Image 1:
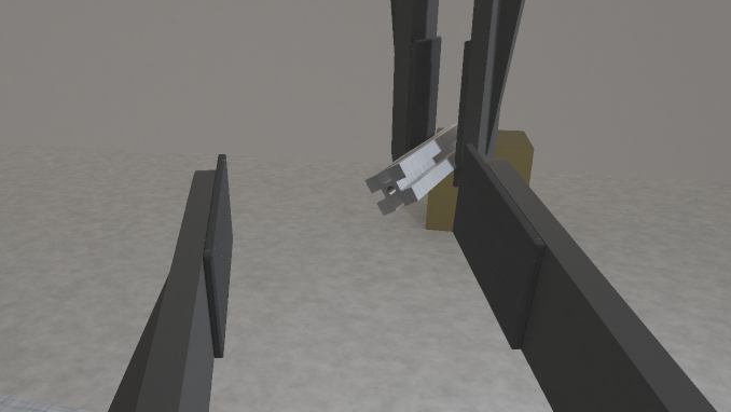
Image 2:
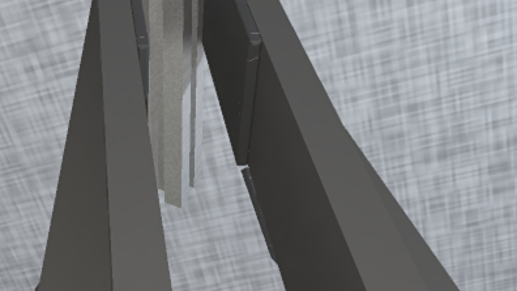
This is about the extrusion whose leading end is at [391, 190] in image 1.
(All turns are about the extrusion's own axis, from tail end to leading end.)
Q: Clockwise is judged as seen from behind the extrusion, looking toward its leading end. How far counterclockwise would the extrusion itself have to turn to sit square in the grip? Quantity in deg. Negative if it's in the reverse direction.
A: +31

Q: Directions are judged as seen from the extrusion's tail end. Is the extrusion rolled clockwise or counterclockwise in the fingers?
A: clockwise

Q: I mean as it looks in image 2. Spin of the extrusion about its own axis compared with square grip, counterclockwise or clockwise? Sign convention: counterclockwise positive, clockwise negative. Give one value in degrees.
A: -31

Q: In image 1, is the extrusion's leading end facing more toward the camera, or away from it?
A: toward
